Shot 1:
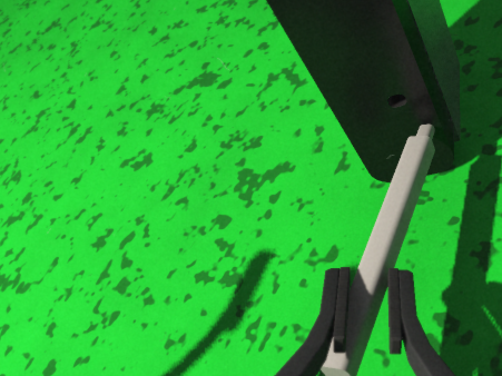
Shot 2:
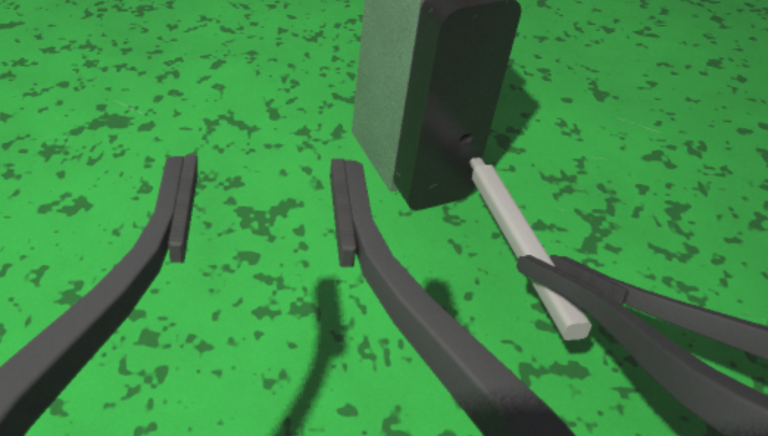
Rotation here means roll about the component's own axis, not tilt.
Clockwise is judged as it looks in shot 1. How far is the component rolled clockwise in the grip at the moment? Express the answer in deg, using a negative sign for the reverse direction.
-21
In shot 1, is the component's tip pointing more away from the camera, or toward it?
away
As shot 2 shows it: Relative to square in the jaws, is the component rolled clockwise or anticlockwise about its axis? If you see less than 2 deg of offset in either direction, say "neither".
anticlockwise
